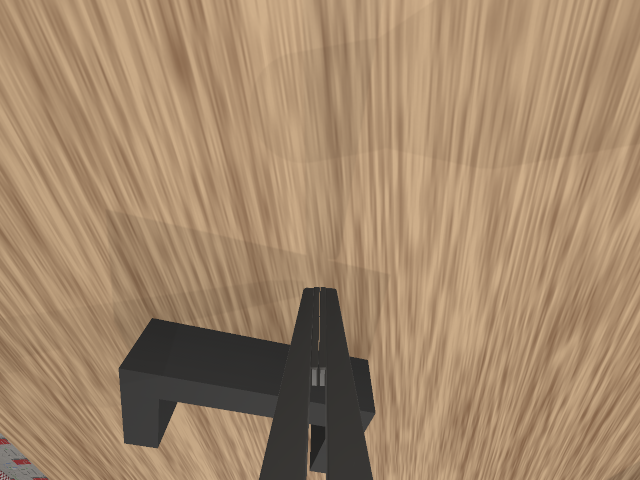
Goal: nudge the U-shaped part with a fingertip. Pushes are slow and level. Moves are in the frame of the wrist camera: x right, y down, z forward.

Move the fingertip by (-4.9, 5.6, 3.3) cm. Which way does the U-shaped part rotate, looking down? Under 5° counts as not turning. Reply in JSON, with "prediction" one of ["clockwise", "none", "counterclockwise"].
{"prediction": "counterclockwise"}
